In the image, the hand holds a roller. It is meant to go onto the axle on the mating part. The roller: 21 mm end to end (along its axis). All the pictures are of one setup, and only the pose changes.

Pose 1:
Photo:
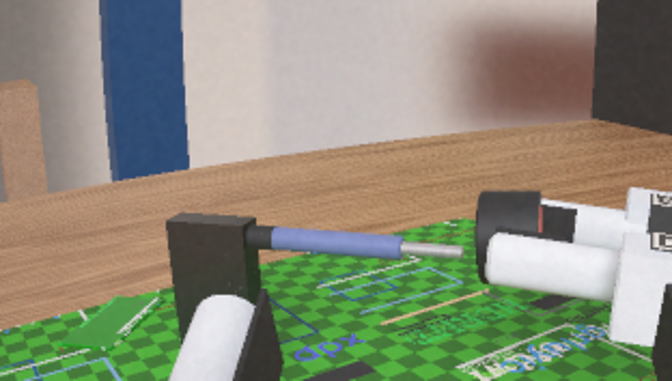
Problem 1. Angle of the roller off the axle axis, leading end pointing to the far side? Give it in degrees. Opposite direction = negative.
-2

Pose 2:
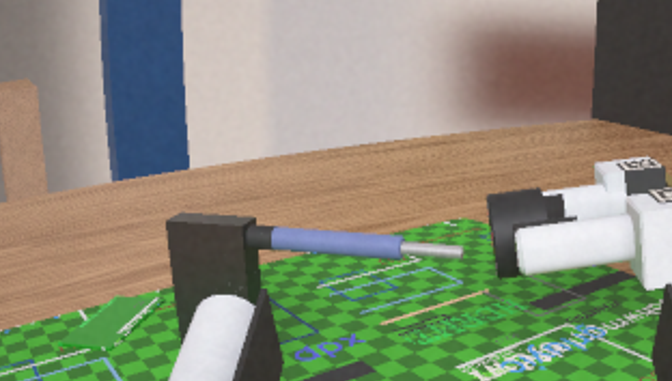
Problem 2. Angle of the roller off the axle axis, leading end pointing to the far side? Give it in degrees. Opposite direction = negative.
-9

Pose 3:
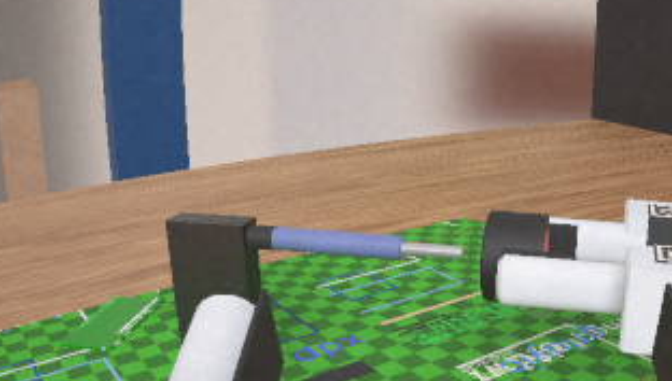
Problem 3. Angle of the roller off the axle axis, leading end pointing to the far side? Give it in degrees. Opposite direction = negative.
0

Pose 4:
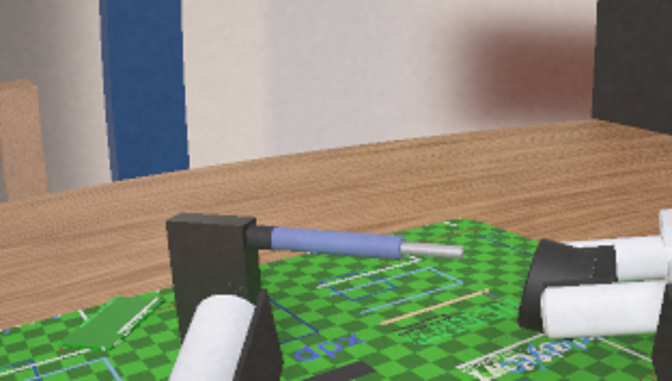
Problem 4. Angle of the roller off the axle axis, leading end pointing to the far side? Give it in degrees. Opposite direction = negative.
0

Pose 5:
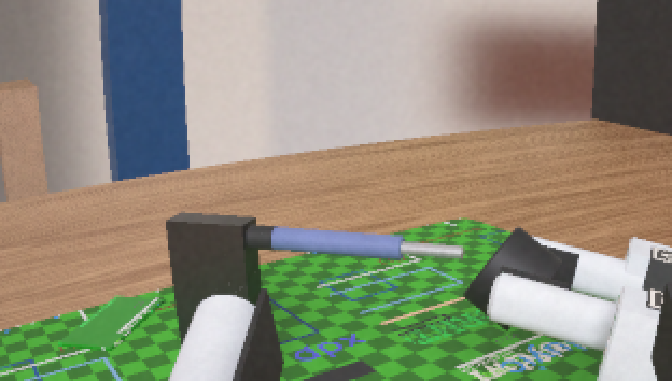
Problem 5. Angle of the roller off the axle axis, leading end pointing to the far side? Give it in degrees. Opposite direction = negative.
-6

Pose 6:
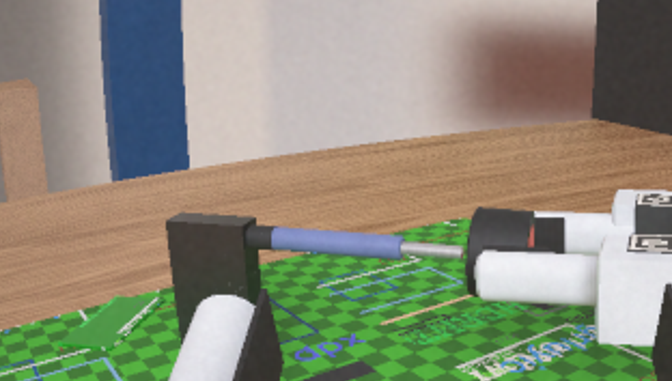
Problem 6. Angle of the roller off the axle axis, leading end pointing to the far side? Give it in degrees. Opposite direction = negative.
0
